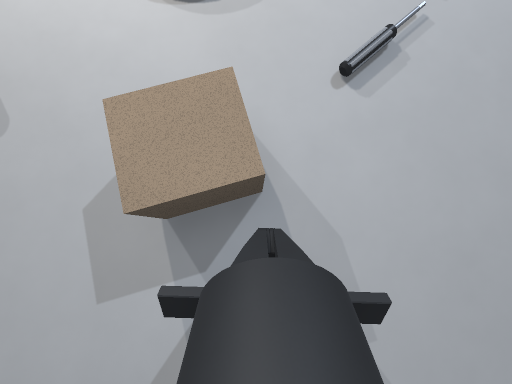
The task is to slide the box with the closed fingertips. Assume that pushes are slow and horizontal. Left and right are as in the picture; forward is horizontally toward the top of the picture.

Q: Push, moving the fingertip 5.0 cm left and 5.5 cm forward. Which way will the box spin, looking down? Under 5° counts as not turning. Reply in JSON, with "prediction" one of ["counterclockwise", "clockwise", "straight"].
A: {"prediction": "straight"}

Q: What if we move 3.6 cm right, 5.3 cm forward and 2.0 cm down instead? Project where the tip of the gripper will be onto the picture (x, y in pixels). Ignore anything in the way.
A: (310, 169)

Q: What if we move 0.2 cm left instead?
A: (266, 233)

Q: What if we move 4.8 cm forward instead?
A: (268, 168)

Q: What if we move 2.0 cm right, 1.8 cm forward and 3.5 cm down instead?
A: (288, 212)

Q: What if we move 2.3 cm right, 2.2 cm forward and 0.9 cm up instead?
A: (302, 201)

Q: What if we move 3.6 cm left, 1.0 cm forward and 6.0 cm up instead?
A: (196, 212)

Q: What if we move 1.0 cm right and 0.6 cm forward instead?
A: (283, 225)
